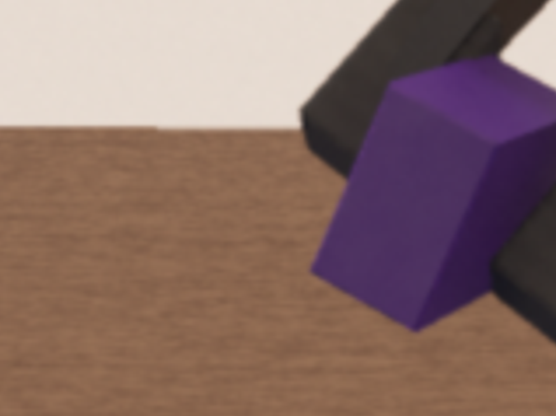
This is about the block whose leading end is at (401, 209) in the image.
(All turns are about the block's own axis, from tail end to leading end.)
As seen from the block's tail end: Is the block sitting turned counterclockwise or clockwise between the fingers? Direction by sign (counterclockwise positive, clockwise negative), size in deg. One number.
-9
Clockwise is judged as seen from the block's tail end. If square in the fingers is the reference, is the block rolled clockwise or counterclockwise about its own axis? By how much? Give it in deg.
9° clockwise
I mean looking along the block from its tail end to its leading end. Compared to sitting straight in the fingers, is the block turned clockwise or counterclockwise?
Clockwise
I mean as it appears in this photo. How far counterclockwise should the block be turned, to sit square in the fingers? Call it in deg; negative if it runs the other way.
-9
